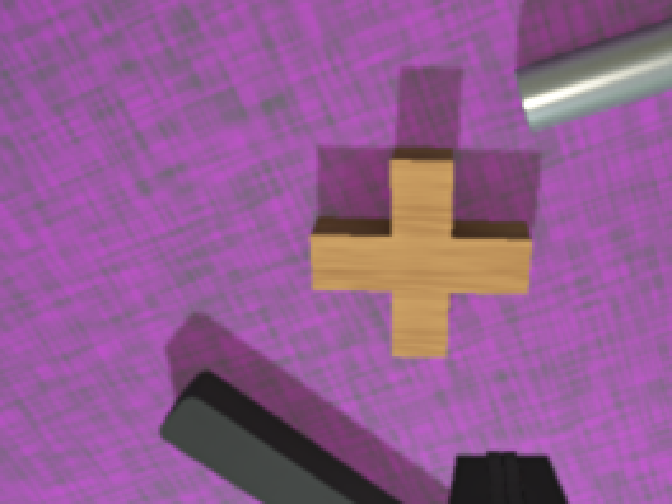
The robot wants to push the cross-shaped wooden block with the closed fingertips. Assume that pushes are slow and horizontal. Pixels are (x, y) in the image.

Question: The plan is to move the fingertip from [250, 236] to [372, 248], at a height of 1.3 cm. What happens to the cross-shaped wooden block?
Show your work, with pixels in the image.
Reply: In the image, it goes mostly right.
The center of mass is at [421, 255].
The push's line passes through the center of mass.
Pushing right, through the center of mass, slides it with almost no turn.
Answer: It slides along with almost no turn.
